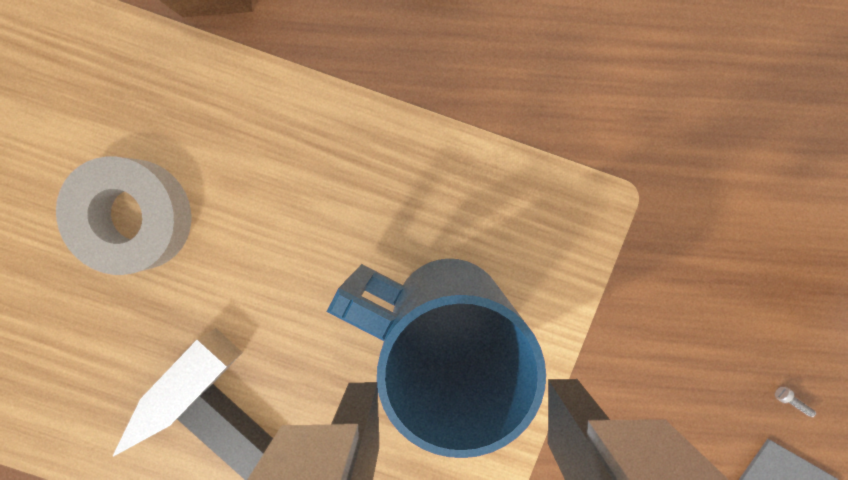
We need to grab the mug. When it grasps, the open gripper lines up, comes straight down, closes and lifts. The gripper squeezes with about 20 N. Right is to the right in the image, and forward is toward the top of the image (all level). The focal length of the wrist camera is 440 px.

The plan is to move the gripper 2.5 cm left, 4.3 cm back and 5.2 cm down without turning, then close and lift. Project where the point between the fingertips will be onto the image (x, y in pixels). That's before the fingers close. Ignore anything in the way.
(399, 445)

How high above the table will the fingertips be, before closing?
7.7 cm

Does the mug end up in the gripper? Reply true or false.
false

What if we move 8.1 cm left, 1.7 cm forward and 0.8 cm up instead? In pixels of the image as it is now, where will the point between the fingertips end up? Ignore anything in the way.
(210, 372)

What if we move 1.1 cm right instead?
(496, 413)

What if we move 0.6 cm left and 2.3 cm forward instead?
(445, 347)

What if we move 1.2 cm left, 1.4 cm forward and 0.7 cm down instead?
(427, 364)

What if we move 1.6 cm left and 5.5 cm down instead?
(419, 353)

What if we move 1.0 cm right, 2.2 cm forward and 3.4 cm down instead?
(481, 320)
